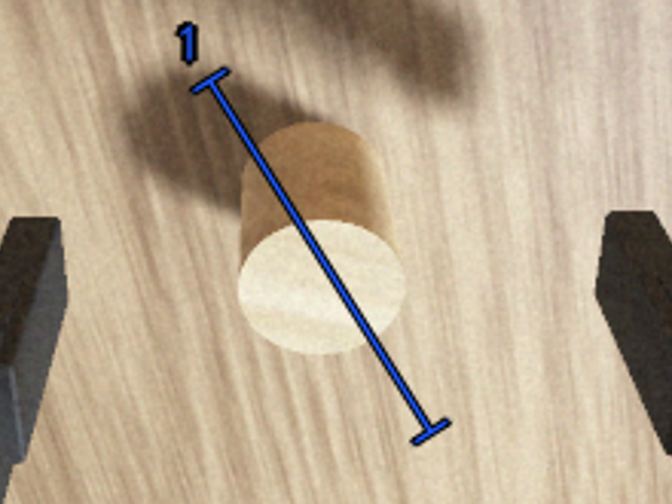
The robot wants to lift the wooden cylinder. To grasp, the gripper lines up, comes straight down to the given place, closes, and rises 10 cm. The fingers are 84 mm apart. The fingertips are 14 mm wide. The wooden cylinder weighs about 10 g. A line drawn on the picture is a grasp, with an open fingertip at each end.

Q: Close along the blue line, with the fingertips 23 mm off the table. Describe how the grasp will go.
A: It's held firmly, and lifts cleanly.
